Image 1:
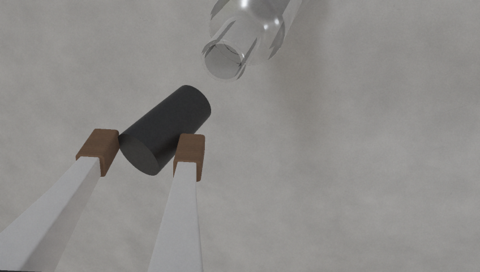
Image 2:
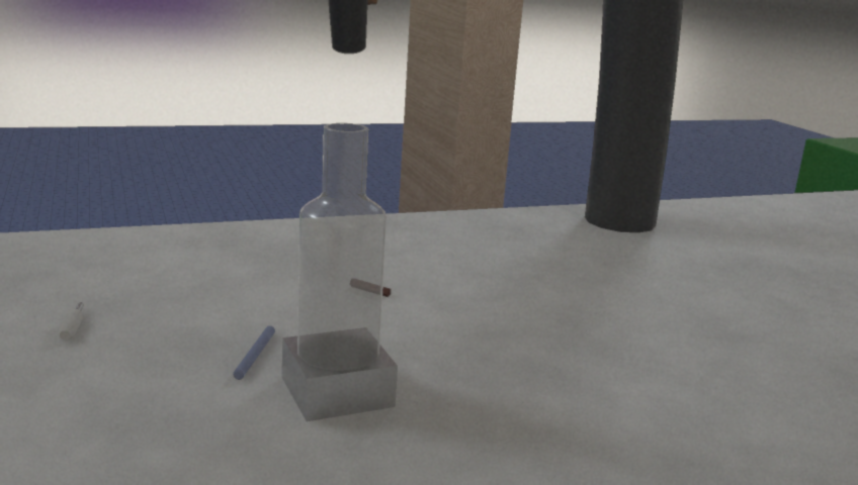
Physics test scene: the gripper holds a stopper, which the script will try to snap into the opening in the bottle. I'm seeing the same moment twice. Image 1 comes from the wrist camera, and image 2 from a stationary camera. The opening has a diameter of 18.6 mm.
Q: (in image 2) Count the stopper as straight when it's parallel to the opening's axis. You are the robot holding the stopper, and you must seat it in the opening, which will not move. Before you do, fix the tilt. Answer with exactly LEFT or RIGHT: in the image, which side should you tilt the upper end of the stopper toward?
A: RIGHT
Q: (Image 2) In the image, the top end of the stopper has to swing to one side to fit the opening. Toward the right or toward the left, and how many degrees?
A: Toward the right, 3.0°
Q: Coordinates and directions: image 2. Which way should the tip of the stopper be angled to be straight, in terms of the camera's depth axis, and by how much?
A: Toward the camera, 19.6°
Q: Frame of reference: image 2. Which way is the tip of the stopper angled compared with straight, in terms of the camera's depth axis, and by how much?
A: Away from the camera, 19.6°
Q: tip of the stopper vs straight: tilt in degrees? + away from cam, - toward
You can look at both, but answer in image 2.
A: +19.6°
